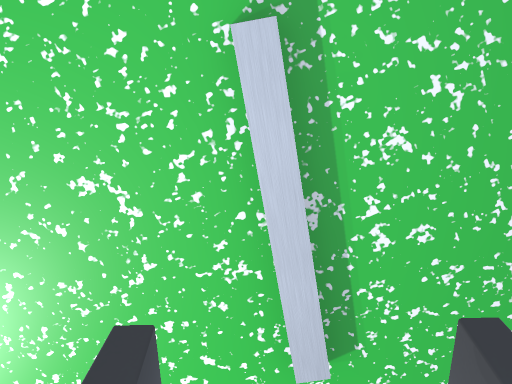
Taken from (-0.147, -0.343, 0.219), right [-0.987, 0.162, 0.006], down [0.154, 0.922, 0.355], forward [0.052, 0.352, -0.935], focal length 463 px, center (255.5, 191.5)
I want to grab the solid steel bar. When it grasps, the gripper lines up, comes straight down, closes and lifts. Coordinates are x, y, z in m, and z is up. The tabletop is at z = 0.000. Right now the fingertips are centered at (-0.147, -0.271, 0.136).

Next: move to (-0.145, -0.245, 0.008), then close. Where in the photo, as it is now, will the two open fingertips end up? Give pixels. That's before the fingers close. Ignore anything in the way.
(215, 224) and (345, 221)

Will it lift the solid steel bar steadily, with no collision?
Yes

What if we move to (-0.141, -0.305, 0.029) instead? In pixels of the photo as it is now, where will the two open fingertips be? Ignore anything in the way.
(174, 116) and (331, 113)
